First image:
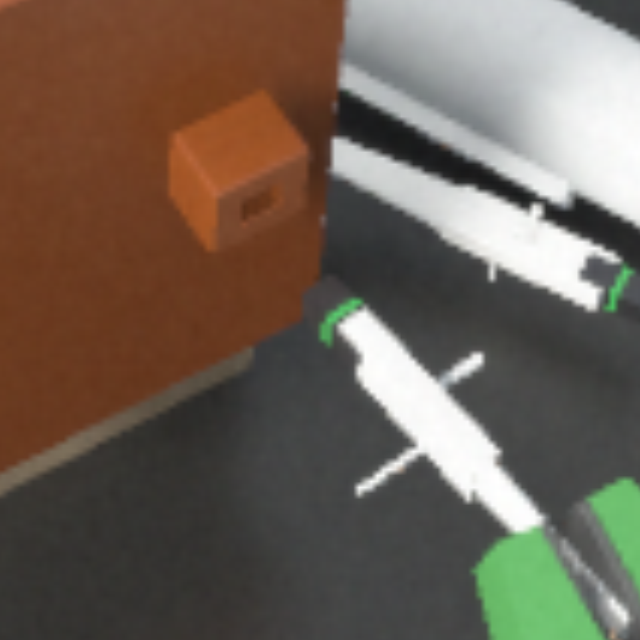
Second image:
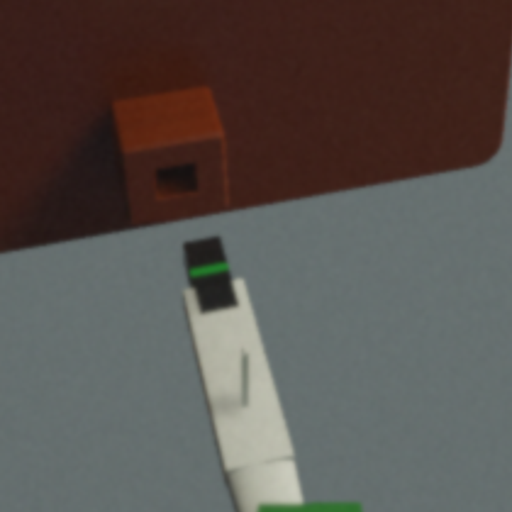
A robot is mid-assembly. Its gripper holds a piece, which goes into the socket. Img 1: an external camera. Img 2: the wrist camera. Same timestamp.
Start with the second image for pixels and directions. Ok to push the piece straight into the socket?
Not yet. Swing the piece's tail end 7 degrees toward the camera, pivoting on its tip. Move the piece 0.7 mm left and 0.8 mm away from the camera. Then push it straight in.
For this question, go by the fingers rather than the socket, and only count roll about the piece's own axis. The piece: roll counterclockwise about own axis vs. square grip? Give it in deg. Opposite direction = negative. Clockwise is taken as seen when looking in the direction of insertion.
0
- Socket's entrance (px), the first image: (261, 203)
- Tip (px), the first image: (315, 293)
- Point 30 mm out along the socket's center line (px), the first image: (437, 453)
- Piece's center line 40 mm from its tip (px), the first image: (608, 610)
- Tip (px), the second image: (201, 249)
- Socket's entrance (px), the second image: (176, 181)
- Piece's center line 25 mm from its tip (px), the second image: (263, 485)
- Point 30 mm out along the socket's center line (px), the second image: (237, 415)
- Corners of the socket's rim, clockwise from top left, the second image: (154, 170), (194, 163), (197, 192), (157, 199)
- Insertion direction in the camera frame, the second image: [-0.26, -0.63, 0.74]
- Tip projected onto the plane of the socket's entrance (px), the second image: (181, 173)
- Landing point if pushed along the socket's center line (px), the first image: (253, 204)
